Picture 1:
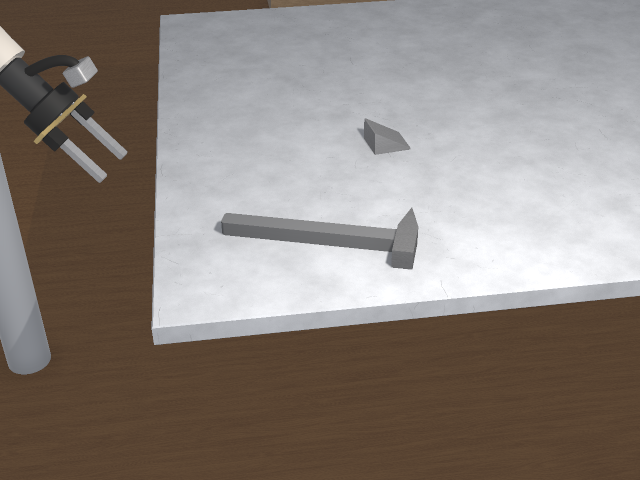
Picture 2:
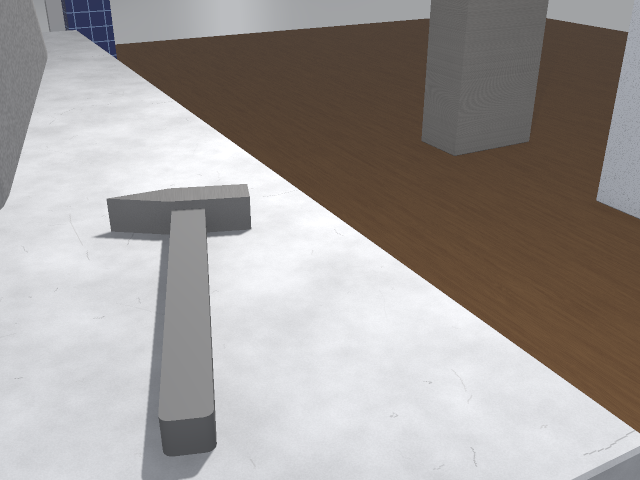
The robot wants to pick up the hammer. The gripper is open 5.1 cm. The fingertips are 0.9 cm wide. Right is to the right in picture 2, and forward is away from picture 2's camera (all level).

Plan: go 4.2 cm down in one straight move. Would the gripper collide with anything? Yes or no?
No
